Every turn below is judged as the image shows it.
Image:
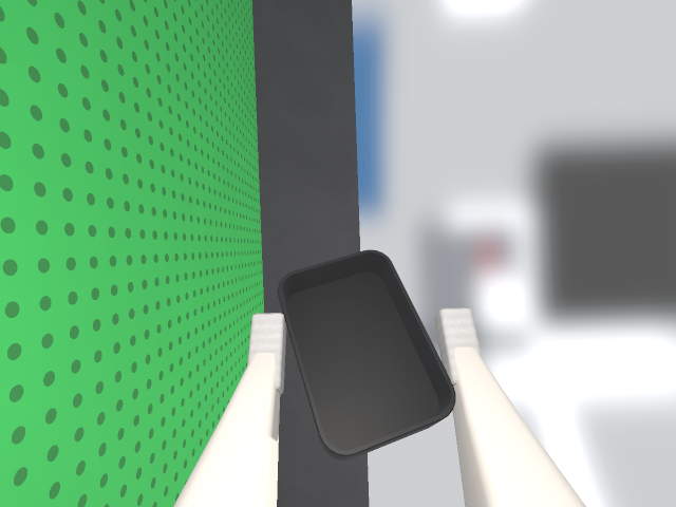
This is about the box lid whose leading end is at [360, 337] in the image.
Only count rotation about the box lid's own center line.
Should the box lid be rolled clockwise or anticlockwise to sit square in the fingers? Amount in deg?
18° clockwise
